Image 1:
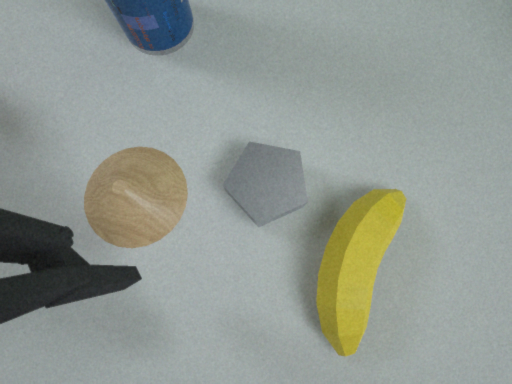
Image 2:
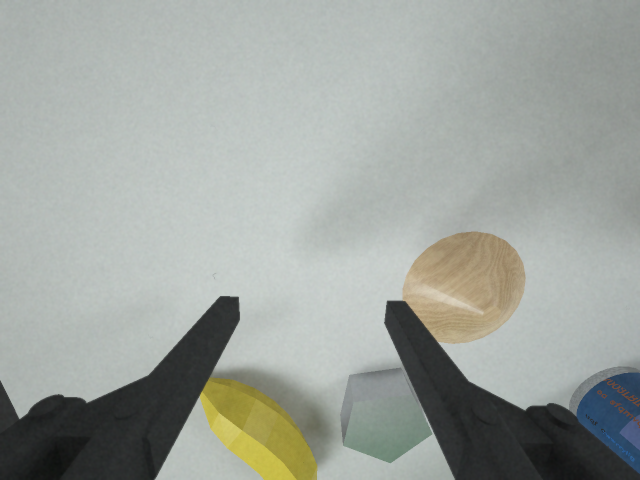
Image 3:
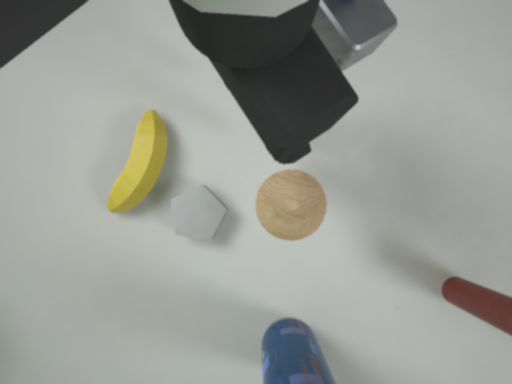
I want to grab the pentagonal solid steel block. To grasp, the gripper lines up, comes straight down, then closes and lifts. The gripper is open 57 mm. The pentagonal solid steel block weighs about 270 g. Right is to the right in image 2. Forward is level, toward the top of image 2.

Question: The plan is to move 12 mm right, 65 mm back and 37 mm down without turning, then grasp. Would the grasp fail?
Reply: Yes.

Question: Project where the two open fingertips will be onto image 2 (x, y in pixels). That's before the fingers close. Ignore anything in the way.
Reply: [288, 372] and [381, 374]
